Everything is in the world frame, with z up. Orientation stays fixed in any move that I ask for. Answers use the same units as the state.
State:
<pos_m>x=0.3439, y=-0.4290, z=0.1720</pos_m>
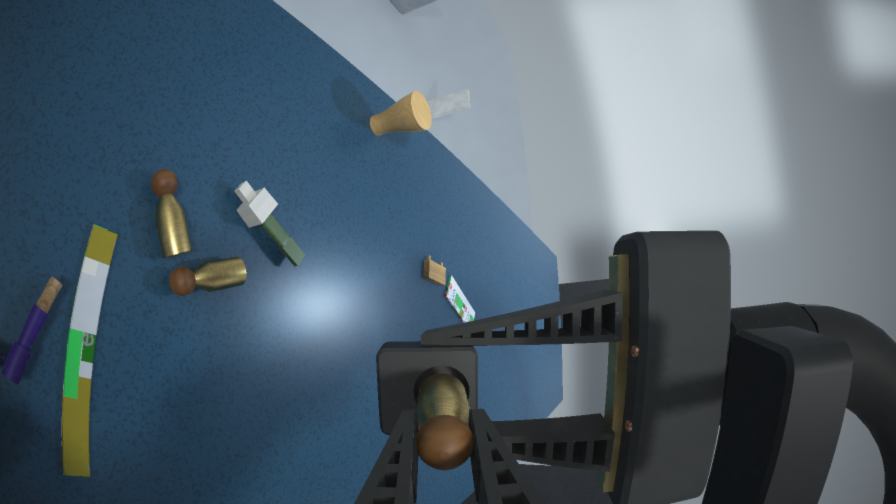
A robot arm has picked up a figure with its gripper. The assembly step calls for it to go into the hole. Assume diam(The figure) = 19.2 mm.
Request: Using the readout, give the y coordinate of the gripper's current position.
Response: -0.4290
